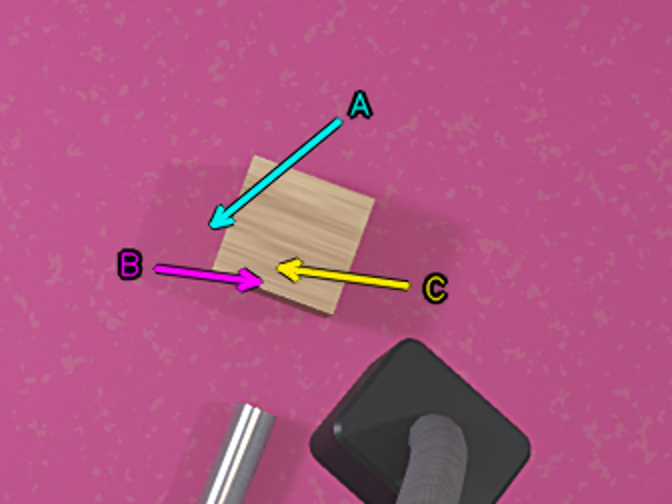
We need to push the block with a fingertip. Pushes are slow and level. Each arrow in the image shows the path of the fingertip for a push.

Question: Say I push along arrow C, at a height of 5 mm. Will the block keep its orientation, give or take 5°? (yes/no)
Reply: no

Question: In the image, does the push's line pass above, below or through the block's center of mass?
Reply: Below it

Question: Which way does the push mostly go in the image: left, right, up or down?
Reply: left

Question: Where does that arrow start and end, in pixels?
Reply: From (406, 285) to (281, 268)
